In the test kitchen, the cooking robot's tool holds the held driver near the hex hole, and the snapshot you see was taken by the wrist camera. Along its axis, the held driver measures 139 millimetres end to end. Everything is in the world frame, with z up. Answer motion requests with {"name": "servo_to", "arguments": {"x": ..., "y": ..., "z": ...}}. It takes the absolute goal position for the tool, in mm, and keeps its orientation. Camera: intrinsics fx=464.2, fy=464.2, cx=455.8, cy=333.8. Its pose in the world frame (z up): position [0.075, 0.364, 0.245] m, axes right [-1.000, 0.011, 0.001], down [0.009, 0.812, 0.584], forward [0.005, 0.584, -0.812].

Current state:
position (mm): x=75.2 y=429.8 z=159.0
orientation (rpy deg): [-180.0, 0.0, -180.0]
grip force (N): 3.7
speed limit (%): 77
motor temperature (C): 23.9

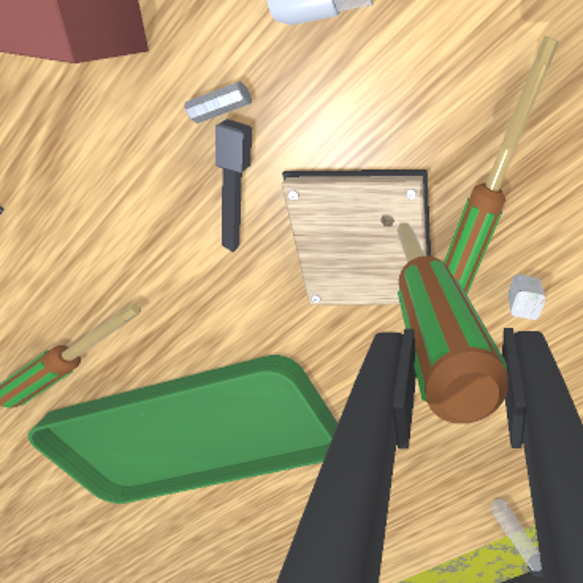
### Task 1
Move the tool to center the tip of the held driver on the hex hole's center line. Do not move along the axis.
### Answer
{"name": "servo_to", "arguments": {"x": 87.0, "y": 436.5, "z": 159.0}}
